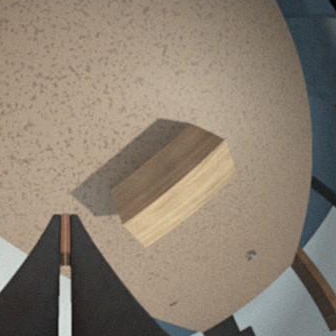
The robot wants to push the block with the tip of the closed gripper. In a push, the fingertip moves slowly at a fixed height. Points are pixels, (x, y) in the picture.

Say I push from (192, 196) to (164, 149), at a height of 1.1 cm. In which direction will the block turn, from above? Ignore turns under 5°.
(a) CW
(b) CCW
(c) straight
b

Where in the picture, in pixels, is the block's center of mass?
(173, 183)
